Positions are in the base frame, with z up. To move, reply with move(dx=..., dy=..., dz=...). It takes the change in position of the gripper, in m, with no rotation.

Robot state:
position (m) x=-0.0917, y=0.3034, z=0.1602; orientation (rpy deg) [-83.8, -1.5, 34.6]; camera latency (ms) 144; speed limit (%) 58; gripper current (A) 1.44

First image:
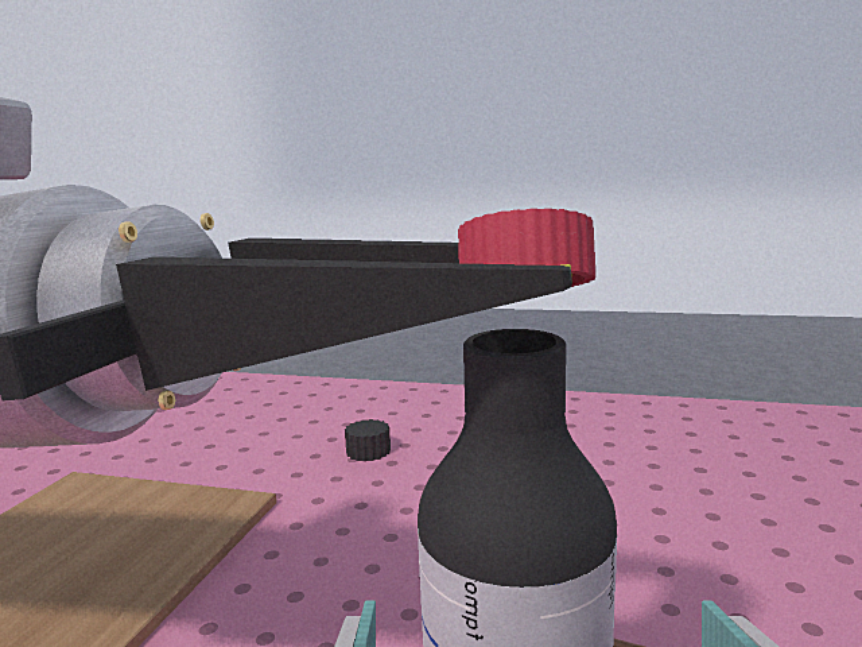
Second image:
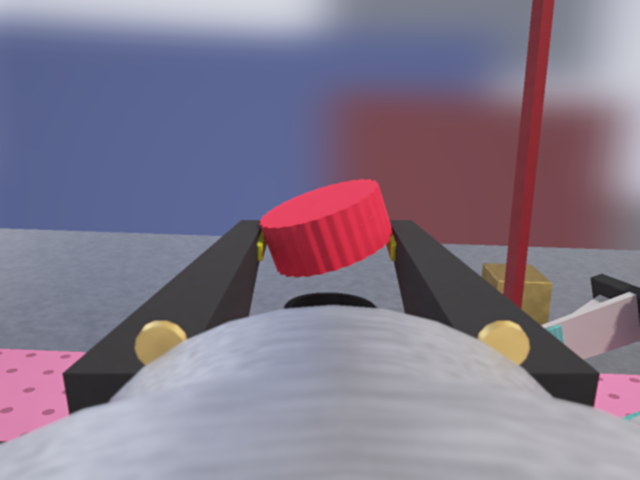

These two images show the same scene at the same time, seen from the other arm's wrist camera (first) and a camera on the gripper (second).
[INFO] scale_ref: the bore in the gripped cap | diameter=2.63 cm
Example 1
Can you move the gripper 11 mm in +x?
move(dx=0.0110, dy=0.0000, dz=0.0000)

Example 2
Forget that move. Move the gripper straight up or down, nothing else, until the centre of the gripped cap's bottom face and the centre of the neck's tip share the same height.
move(dx=0.0000, dy=0.0000, dz=-0.0146)
